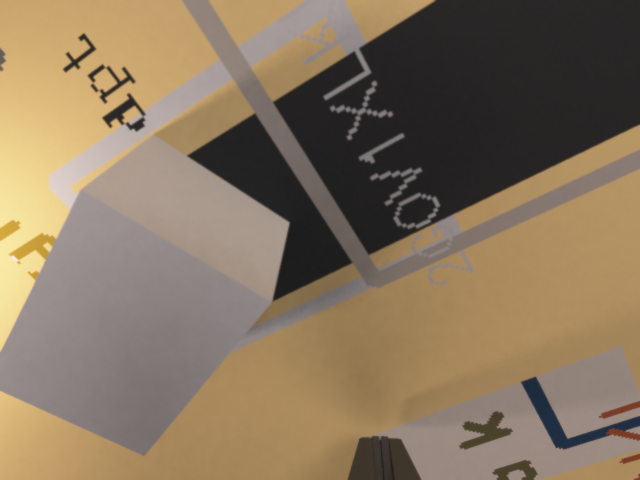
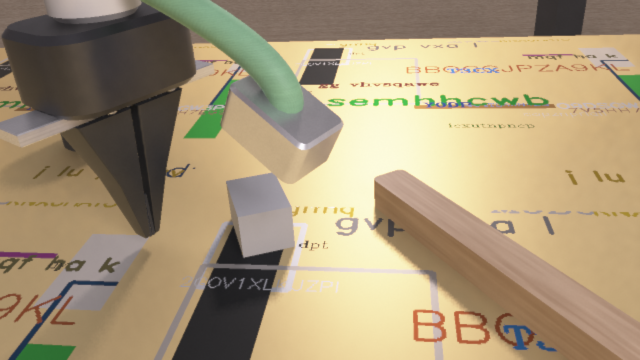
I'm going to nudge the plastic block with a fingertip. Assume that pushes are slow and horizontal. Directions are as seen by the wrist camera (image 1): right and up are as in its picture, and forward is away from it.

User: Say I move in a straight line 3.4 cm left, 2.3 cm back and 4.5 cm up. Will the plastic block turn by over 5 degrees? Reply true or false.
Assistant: true

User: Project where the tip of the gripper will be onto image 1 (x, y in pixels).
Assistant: (208, 257)
